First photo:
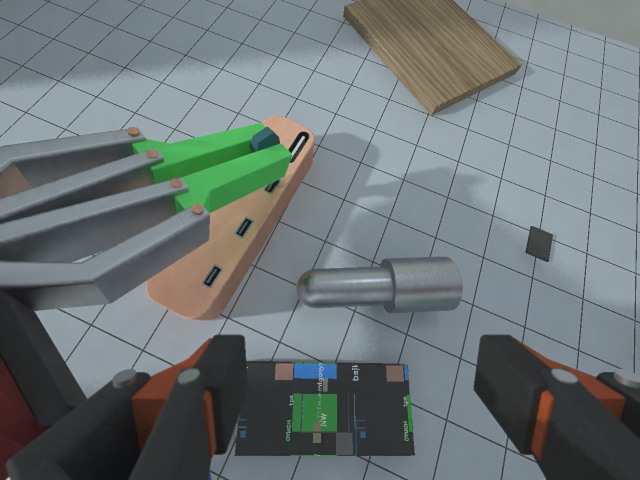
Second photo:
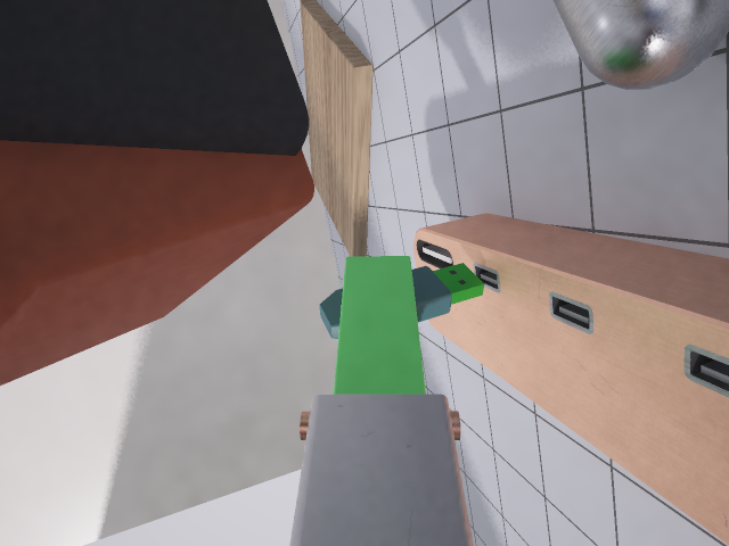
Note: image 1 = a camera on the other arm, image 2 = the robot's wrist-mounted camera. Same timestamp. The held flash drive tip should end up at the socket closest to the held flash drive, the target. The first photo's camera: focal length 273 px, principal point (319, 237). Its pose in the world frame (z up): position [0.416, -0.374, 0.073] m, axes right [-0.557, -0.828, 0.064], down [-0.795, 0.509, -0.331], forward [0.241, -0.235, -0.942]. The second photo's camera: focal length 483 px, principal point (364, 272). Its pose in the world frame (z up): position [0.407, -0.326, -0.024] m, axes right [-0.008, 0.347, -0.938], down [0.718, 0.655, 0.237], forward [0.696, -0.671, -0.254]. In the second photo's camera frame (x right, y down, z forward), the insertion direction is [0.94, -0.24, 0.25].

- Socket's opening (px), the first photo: (272, 184)
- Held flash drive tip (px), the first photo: (273, 179)
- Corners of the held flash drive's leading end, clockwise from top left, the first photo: (264, 182), (277, 172), (282, 176), (268, 187)
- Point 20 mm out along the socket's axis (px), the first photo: (269, 168)
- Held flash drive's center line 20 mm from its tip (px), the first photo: (269, 163)
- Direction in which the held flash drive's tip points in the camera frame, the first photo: [-0.05, 0.30, 0.95]
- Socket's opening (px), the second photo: (486, 277)
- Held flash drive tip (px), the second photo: (473, 278)
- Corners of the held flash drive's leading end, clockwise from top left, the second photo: (463, 262), (485, 283), (483, 295), (462, 273)
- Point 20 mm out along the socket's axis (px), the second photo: (426, 293)
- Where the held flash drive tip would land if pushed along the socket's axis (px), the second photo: (482, 275)
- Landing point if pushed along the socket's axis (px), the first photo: (273, 182)
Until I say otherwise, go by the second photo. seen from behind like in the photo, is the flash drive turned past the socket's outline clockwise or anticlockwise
clockwise
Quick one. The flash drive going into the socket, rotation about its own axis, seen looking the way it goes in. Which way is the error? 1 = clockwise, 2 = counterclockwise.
1
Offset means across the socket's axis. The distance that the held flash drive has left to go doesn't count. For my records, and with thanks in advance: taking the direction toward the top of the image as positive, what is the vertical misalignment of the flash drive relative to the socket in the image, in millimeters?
+0.7 mm
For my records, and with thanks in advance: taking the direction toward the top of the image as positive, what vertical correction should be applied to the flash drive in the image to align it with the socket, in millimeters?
-0.7 mm
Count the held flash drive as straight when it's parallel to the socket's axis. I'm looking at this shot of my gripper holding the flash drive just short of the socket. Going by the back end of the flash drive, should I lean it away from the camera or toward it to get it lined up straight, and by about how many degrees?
Away from the camera, 2°
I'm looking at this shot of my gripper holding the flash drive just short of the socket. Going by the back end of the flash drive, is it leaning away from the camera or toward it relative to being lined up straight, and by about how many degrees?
Toward the camera, 2°
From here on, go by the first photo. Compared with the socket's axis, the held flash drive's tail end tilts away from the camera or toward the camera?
Toward
